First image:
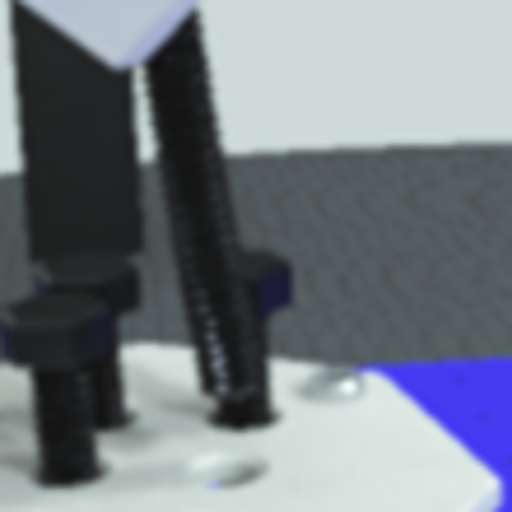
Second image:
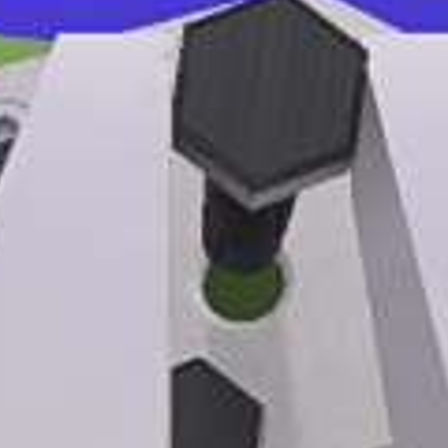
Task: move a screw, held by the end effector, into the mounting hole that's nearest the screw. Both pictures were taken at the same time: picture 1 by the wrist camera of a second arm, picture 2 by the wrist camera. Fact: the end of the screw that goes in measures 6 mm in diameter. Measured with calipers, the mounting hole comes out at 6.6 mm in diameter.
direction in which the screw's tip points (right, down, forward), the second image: [0.00, 0.24, 0.97]
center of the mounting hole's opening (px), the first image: (226, 469)
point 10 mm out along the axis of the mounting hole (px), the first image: (220, 367)
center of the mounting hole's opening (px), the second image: (241, 278)
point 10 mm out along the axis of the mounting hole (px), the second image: (229, 242)
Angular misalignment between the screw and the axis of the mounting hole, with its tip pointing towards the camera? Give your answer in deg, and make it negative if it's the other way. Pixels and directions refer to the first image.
-7
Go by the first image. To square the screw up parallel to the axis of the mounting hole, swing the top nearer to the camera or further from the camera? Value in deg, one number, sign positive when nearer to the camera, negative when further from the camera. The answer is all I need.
-7
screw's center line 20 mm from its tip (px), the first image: (193, 177)
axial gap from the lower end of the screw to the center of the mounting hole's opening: 8.5 mm
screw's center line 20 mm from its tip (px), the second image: (252, 181)
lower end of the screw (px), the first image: (231, 385)
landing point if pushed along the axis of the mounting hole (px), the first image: (236, 472)
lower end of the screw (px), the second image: (242, 236)
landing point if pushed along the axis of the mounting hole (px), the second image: (251, 267)
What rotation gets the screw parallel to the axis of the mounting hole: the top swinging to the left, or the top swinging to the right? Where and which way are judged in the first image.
right
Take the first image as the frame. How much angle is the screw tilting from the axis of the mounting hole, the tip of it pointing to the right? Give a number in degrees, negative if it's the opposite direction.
7
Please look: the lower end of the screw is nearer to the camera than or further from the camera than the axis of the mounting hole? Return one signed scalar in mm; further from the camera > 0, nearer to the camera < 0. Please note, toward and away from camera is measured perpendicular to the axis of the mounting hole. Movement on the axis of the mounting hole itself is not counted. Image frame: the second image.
0.6
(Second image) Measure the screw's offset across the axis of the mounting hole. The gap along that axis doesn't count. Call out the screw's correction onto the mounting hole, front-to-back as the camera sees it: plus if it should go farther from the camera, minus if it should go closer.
-0.6 mm
